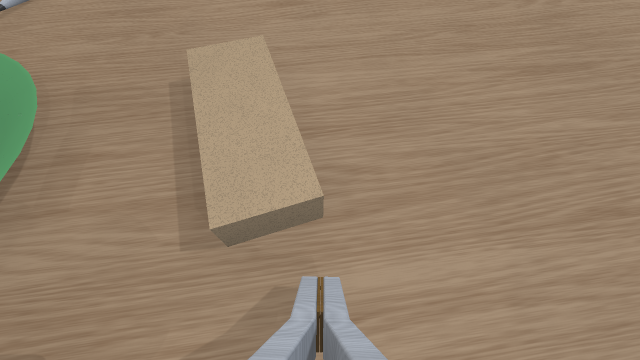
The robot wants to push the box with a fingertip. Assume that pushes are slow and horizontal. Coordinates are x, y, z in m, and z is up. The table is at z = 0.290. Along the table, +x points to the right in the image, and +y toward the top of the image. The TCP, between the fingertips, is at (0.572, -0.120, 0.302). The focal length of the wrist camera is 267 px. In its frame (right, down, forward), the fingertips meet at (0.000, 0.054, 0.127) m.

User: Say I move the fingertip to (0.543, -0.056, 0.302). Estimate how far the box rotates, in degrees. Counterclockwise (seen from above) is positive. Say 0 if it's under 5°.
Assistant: 0

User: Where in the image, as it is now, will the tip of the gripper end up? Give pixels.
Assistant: (271, 178)

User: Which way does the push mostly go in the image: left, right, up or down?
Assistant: up

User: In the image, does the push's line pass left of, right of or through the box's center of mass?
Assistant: Through it
